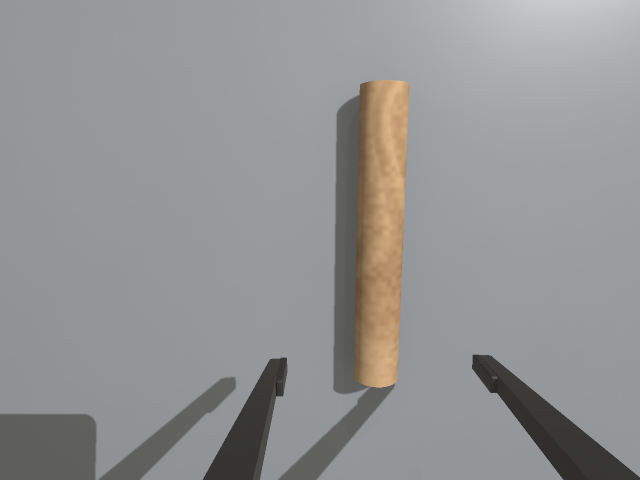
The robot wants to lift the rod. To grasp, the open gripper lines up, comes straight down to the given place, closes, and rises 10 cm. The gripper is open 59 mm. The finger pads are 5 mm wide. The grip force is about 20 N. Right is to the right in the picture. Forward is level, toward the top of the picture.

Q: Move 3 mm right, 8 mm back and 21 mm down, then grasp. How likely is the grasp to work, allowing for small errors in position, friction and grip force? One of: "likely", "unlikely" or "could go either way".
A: could go either way

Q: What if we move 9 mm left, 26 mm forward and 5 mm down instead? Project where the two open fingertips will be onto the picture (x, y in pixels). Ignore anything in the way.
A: (260, 282) and (443, 278)
